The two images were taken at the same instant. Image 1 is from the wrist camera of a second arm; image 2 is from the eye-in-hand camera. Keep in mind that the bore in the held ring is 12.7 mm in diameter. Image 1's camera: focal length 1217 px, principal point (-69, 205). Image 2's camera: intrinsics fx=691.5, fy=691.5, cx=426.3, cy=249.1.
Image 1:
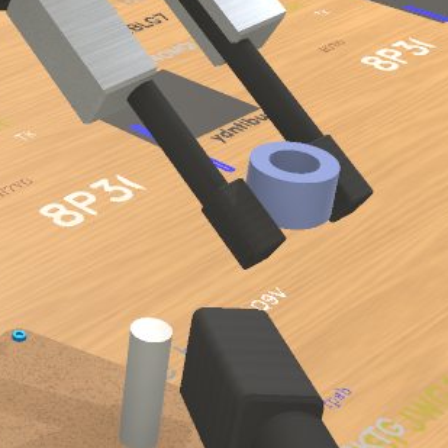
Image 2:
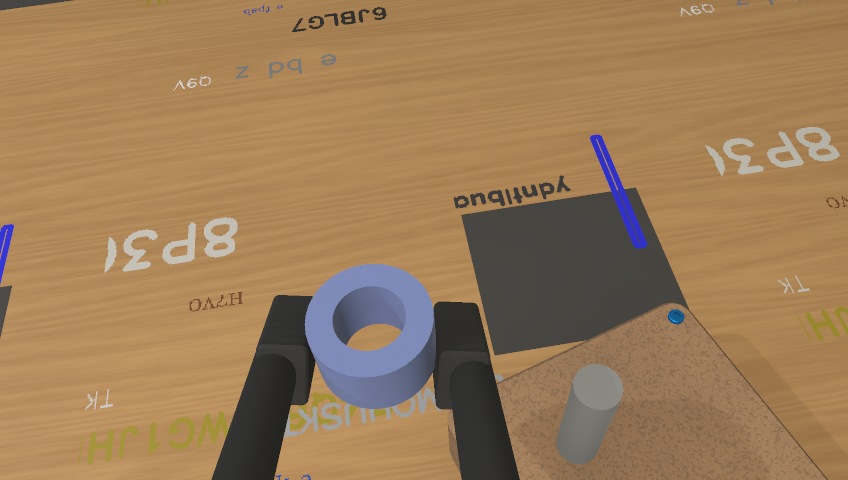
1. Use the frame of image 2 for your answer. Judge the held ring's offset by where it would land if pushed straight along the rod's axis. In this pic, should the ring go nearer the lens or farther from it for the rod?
Farther

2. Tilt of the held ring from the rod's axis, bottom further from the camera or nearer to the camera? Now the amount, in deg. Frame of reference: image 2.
0 deg

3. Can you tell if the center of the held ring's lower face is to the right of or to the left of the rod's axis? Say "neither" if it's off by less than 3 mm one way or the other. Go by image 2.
left

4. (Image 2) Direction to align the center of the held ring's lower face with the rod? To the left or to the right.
right

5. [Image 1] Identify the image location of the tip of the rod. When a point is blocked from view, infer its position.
(151, 329)

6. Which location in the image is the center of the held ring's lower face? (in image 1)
(286, 208)

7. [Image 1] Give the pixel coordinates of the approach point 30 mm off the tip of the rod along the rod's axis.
(163, 227)

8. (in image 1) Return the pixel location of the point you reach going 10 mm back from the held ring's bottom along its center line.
(292, 174)

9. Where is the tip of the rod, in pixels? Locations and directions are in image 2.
(598, 386)

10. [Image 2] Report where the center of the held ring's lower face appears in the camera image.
(377, 353)

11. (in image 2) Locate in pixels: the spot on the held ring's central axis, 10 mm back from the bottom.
(371, 327)

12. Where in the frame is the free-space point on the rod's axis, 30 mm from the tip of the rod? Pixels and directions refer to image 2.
(623, 316)

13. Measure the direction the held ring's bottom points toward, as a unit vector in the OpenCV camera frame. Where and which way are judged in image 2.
[0.05, 0.57, 0.82]

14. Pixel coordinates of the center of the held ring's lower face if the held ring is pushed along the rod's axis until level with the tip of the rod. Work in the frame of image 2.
(388, 398)

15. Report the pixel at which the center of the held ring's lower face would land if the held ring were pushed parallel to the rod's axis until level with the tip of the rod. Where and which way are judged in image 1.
(274, 275)

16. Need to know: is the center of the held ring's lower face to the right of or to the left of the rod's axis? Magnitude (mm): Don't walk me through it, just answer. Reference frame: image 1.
right, 28.4 mm
